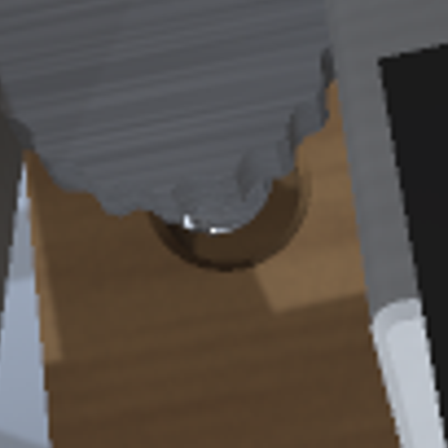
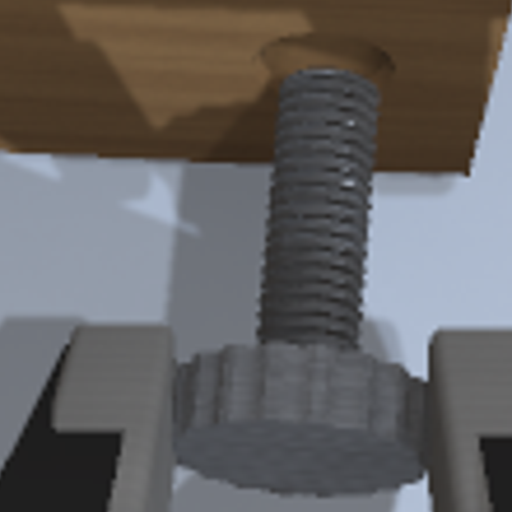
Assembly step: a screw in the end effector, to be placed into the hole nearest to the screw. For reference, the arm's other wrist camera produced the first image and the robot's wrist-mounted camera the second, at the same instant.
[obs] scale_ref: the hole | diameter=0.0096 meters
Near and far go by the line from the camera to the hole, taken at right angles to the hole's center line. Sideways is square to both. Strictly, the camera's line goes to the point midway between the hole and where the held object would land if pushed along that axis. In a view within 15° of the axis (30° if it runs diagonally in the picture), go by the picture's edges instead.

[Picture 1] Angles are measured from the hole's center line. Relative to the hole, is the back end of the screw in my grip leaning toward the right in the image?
Yes

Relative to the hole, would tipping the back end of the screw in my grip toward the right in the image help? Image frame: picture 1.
No
